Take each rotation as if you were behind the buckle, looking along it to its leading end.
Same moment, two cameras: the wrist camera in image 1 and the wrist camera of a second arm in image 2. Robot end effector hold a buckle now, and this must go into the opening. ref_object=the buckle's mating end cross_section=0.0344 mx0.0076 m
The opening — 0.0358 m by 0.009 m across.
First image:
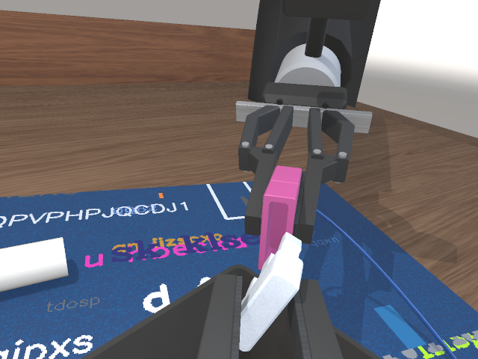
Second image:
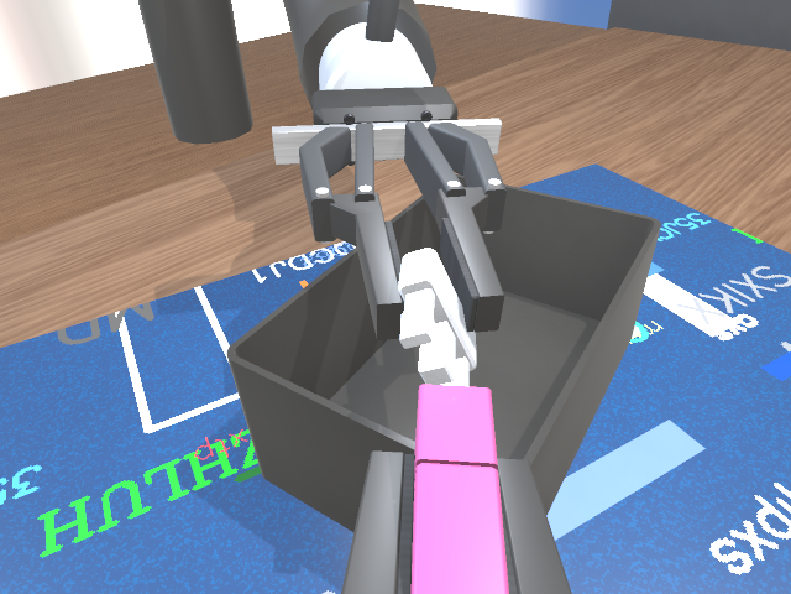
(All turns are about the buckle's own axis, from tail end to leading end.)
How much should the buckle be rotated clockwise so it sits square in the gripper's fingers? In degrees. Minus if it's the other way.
-25
